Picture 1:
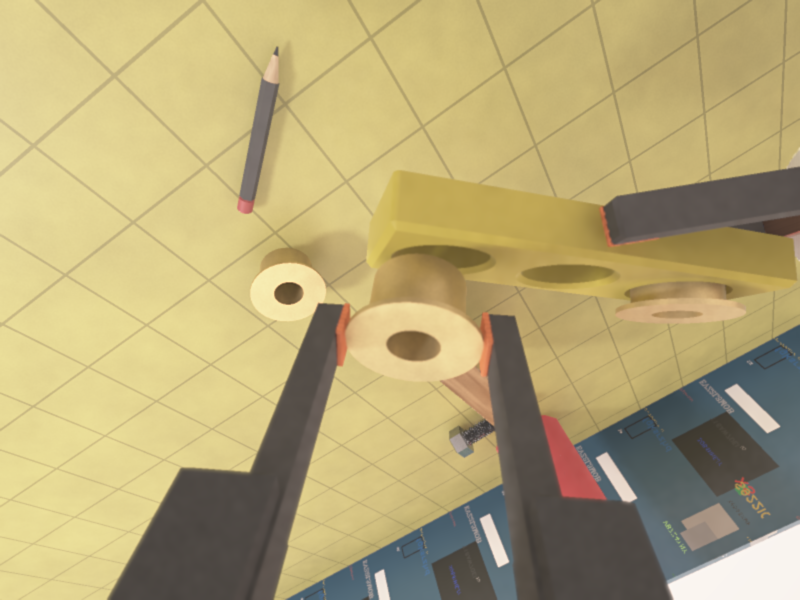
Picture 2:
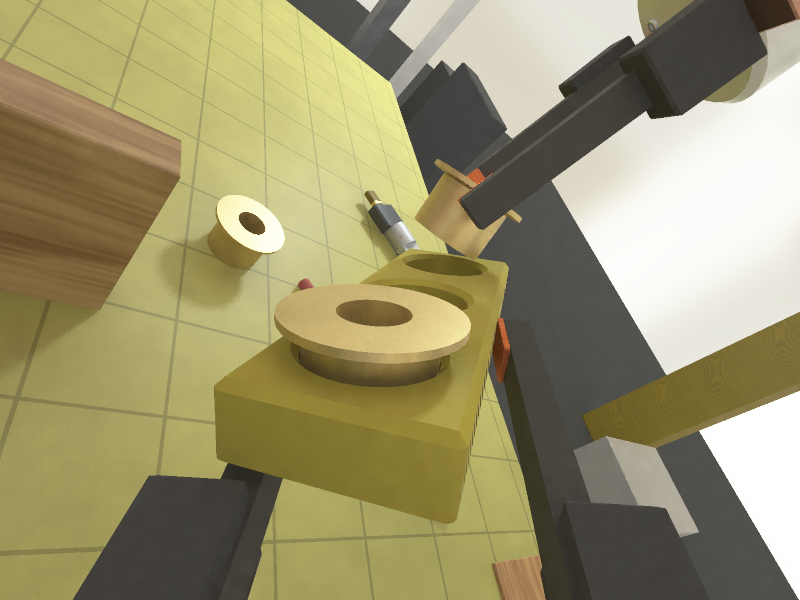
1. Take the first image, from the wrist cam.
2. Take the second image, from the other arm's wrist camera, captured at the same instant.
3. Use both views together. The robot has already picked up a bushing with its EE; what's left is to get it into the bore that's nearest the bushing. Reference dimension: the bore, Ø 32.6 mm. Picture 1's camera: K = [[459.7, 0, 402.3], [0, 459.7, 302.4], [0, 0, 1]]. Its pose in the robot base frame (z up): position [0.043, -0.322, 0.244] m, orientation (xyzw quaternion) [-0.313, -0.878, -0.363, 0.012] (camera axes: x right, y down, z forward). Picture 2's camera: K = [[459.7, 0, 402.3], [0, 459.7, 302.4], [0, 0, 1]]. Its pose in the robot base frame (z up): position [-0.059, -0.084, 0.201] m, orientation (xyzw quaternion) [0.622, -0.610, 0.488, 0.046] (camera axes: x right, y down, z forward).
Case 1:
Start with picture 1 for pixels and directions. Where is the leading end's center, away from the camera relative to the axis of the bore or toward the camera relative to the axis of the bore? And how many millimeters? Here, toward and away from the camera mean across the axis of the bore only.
0.3 mm away
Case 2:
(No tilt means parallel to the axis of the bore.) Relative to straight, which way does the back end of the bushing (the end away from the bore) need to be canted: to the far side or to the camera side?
Far side
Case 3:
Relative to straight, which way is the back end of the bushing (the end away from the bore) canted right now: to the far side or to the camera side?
Camera side
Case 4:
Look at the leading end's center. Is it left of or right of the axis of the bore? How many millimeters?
7.5 mm left
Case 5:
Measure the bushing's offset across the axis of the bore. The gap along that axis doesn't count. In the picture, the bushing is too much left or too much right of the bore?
Too much left
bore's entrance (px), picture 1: x=442, y=261
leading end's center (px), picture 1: x=419, y=286
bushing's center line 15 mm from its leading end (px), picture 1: x=416, y=321
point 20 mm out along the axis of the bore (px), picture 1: x=439, y=318
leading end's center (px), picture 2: x=445, y=238
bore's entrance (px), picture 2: x=444, y=264
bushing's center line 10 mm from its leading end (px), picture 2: x=458, y=219
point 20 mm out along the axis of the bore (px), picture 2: x=450, y=216
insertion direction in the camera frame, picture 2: [-0.10, 0.94, 0.31]
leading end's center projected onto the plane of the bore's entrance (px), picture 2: x=442, y=259
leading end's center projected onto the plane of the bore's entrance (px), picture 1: x=421, y=260
